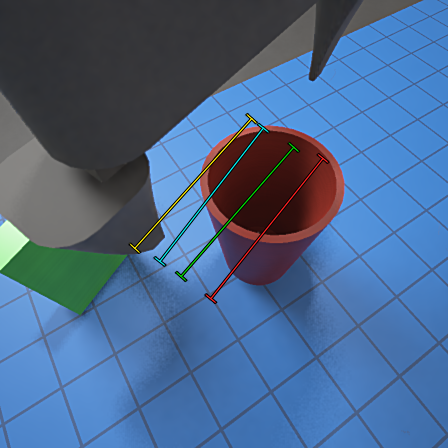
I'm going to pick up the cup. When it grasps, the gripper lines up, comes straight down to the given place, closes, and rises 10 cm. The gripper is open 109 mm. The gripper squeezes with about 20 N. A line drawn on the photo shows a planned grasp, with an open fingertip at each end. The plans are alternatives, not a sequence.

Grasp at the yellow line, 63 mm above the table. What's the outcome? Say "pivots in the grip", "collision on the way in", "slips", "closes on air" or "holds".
closes on air

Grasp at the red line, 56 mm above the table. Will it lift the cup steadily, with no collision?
Yes.

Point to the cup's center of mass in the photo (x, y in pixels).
(262, 225)

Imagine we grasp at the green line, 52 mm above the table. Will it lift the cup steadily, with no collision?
Yes.
